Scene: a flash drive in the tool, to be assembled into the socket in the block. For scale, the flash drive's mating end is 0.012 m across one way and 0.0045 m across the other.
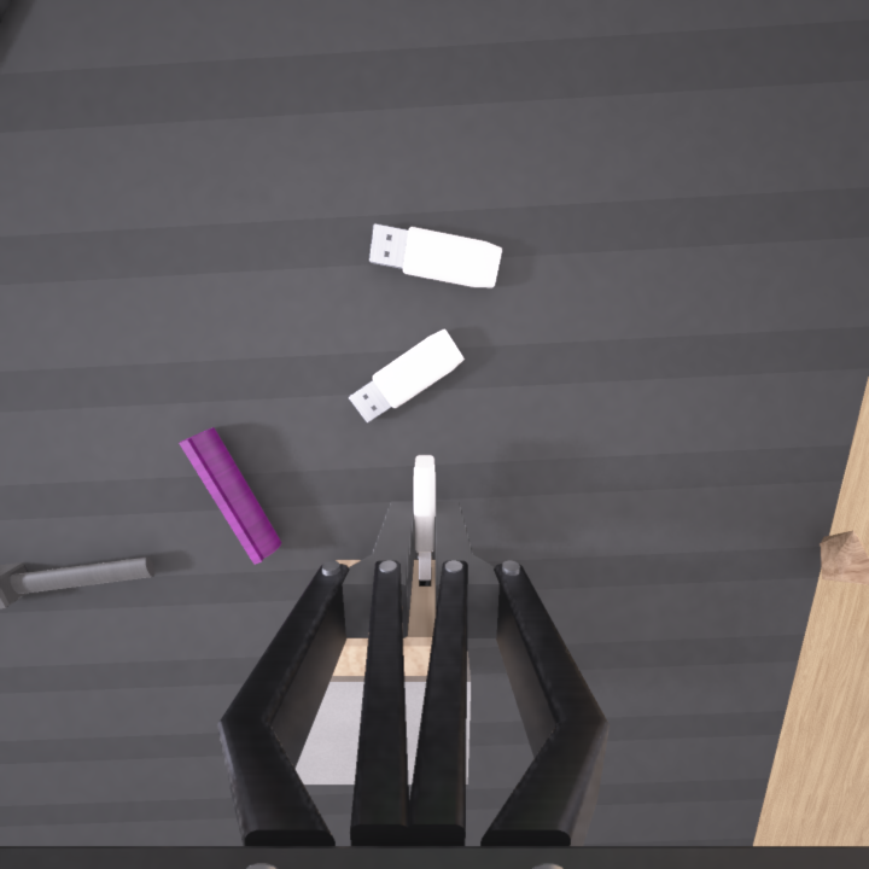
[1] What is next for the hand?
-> It's lined up and straight, so slide it straight in.
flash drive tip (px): [425, 570]
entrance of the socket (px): [425, 576]
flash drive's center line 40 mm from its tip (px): [424, 472]
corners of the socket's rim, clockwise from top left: [419, 567], [431, 567], [431, 586], [418, 586]
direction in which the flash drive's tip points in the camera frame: [0.00, 0.96, 0.28]
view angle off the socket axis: 55°
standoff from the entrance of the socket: 3 mm
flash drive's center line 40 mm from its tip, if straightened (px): [424, 472]
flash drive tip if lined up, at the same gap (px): [425, 570]
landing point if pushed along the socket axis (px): [425, 576]
